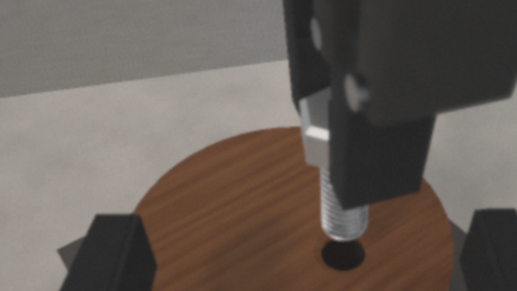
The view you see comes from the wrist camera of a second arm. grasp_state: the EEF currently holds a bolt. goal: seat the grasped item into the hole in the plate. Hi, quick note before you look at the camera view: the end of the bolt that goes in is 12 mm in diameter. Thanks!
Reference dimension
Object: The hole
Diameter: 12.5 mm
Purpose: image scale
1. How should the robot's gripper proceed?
It's lined up and straight, so push it straight in.
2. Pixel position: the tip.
(343, 223)
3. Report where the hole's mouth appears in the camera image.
(343, 249)
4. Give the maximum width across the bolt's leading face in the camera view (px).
44
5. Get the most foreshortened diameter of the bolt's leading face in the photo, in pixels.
34
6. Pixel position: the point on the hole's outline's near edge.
(343, 268)
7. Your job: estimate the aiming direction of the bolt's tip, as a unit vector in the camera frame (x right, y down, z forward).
[-0.01, 0.69, 0.72]
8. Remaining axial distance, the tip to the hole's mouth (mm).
11.0 mm
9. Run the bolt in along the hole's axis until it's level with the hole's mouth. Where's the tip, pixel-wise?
(343, 249)
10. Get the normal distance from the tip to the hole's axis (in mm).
0.0
